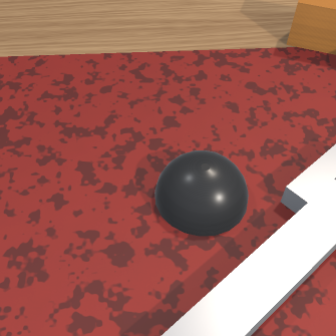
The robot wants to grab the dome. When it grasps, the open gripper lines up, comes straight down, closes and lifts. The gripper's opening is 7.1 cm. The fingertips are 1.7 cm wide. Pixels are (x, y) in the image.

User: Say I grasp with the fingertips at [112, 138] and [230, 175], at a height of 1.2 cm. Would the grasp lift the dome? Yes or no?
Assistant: No
